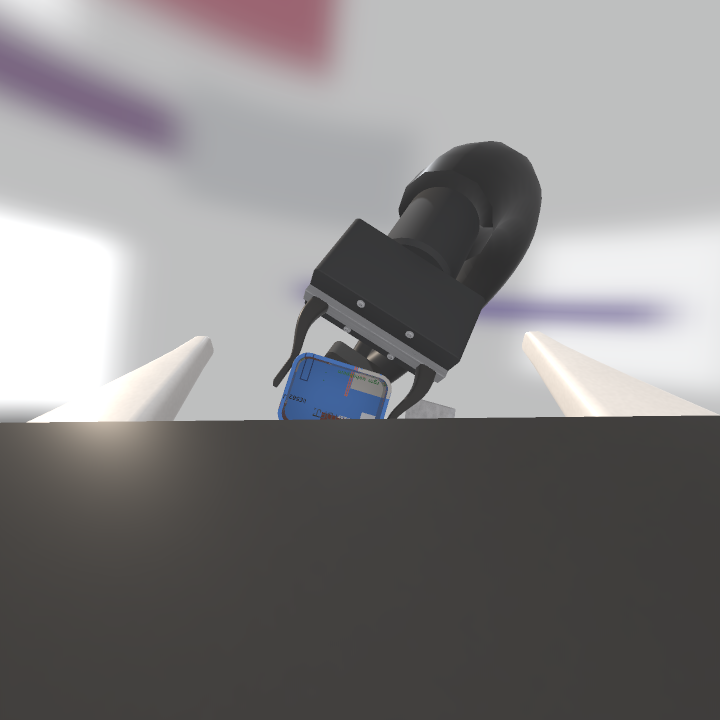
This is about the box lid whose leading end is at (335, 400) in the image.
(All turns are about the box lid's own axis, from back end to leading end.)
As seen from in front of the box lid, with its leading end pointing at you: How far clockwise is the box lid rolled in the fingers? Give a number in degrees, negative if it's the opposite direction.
-15.0
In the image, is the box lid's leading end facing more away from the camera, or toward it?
toward
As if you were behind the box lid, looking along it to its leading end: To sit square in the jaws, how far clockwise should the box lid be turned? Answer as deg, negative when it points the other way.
-15.0
